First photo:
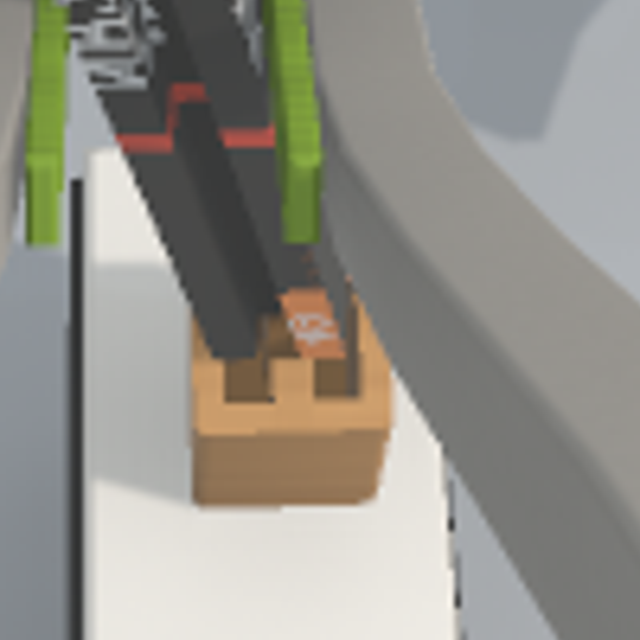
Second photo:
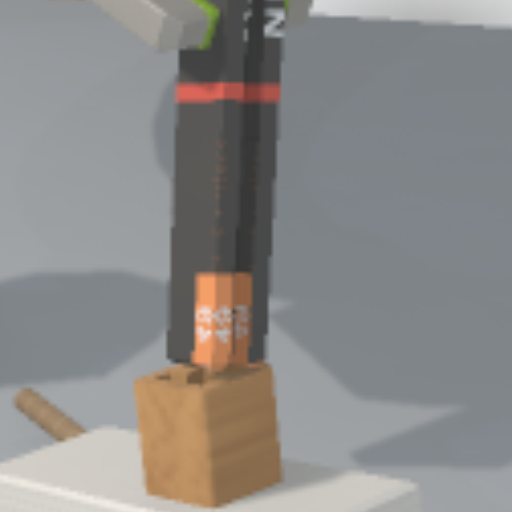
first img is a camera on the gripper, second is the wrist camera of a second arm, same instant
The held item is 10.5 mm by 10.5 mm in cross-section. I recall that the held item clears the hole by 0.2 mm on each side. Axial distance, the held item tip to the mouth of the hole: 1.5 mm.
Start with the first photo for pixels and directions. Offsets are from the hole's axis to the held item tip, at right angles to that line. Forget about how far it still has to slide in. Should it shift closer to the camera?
Yes
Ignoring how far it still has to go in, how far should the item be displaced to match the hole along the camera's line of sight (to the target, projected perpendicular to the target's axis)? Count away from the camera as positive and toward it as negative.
-2.3 mm
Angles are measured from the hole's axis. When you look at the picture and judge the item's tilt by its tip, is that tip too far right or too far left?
The tip is too far right.
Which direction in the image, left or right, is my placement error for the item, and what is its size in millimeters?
Left, 0.9 mm
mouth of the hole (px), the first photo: (290, 334)
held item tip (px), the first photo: (283, 298)
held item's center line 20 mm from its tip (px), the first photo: (244, 190)
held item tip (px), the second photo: (215, 364)
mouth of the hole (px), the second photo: (202, 373)
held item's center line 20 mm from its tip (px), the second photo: (221, 228)
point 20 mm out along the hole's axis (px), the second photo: (188, 241)
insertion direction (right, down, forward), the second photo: [0.15, 0.95, 0.28]
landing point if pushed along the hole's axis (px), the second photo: (216, 373)
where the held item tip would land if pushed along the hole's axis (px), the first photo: (282, 305)
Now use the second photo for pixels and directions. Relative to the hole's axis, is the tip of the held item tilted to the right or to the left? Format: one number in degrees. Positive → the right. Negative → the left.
-8
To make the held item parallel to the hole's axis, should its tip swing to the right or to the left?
right
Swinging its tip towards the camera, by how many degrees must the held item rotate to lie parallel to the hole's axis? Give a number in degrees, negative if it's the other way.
-7
